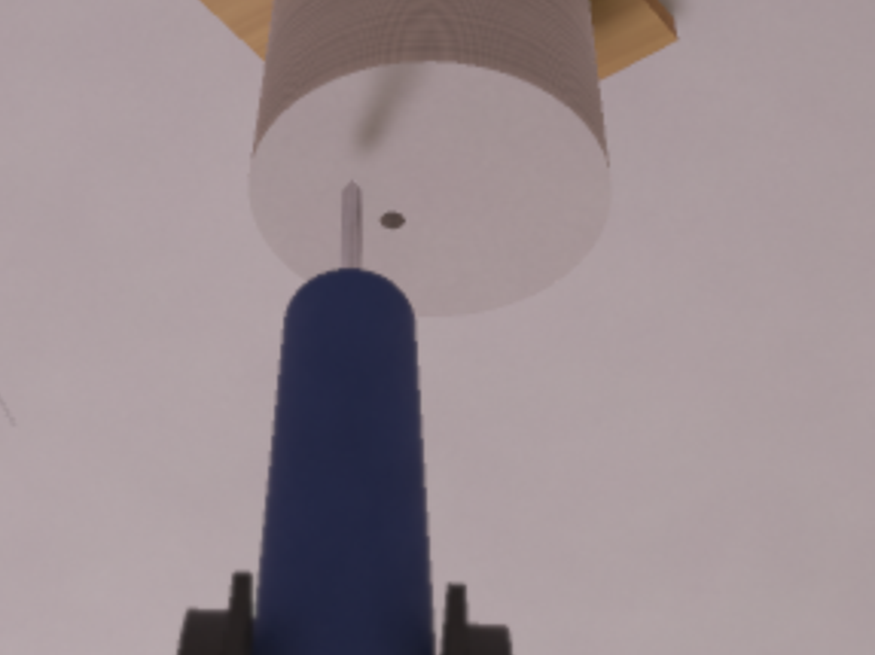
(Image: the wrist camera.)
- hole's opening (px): (392, 220)
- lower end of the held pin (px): (352, 181)
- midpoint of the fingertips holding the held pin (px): (346, 642)
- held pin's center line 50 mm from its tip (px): (345, 526)
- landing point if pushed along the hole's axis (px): (353, 163)

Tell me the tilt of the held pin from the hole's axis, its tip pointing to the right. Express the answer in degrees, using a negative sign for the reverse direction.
-1

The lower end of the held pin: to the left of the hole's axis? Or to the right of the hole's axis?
left

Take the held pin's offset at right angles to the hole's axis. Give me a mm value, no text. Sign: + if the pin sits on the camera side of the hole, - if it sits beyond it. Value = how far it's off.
7.5

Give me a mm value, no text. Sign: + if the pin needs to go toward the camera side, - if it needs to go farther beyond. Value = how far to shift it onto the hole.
-7.5

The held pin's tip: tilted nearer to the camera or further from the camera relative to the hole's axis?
further

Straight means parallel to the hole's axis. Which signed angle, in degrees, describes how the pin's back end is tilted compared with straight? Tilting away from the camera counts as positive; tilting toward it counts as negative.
-21°
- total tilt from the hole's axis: 21°
